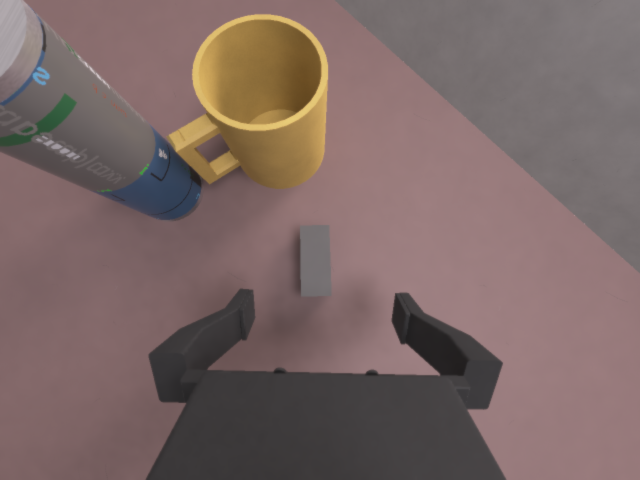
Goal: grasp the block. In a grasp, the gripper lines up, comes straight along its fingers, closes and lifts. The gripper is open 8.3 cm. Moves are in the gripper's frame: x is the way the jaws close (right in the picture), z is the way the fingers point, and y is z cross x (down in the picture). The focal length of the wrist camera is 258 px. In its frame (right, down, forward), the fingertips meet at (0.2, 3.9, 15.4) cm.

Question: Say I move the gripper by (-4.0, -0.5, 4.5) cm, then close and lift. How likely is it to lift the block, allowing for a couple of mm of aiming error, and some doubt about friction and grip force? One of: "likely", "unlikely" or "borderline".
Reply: unlikely

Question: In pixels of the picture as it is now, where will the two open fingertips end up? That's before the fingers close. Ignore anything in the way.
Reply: (215, 263) and (325, 266)

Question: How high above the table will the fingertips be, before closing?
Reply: 1.0 cm

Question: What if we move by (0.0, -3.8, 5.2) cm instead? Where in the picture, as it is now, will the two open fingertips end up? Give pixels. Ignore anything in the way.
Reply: (268, 219) and (380, 222)

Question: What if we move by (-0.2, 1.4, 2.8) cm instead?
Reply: (262, 298) and (377, 301)

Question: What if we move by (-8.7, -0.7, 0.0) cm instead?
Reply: (106, 290) and (247, 293)
